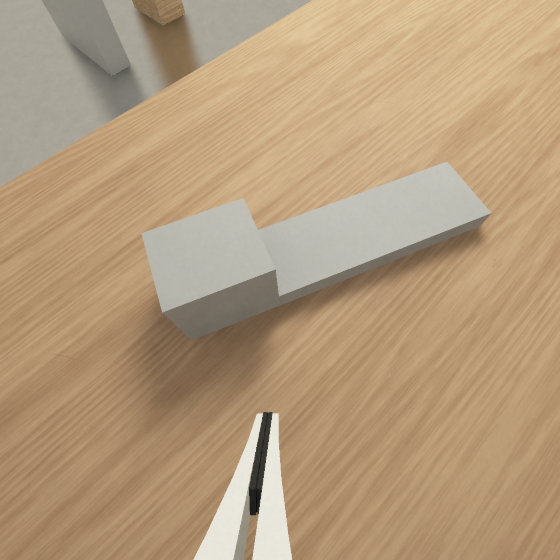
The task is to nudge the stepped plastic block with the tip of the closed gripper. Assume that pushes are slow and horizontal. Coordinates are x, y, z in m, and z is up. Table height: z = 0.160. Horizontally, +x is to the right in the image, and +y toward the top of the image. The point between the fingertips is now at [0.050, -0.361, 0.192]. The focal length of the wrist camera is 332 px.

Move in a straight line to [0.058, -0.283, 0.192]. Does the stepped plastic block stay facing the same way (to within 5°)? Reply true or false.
true

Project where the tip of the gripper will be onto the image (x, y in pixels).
[286, 235]

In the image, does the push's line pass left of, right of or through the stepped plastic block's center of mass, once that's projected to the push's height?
Through it

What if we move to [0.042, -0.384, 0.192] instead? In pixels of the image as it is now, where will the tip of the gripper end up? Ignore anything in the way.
[243, 498]

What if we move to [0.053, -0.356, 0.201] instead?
[275, 405]

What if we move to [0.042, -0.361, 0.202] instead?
[241, 419]

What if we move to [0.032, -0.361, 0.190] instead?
[219, 421]
